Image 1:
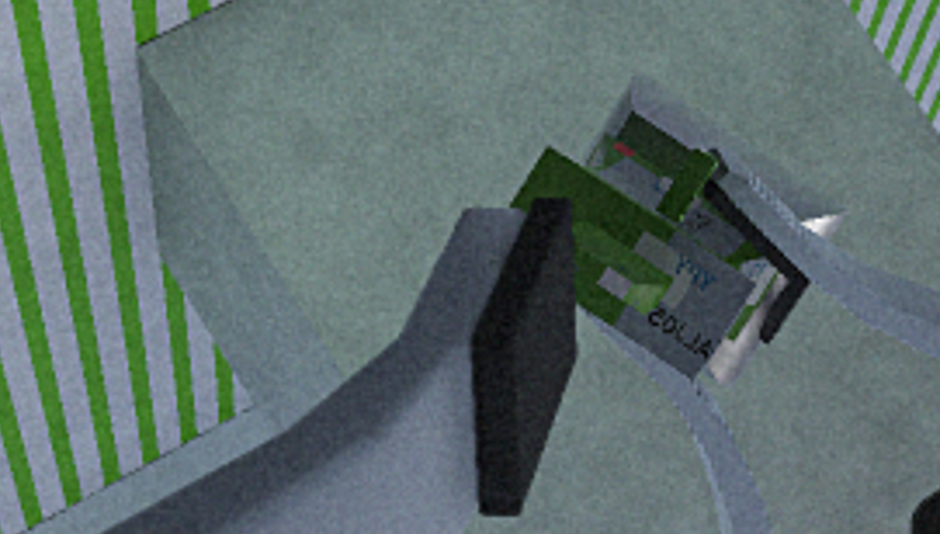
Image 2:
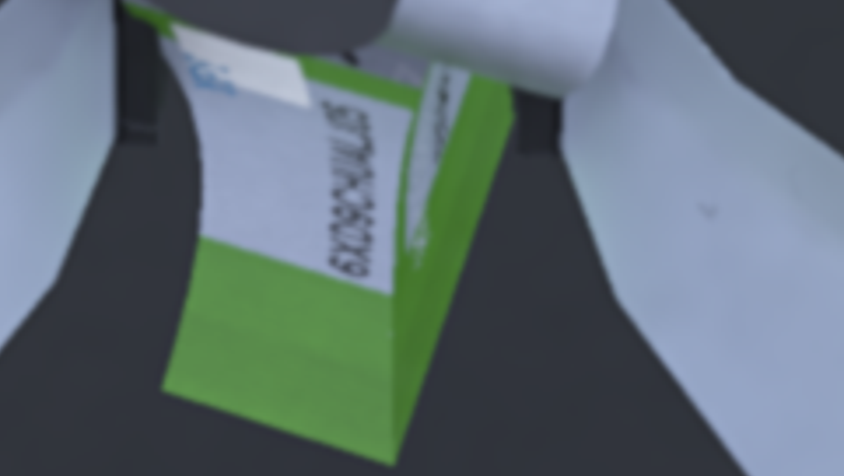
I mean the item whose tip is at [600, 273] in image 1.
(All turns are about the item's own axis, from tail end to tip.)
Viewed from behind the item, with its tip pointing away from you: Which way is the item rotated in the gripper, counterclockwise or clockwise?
clockwise

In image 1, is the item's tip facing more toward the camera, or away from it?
toward
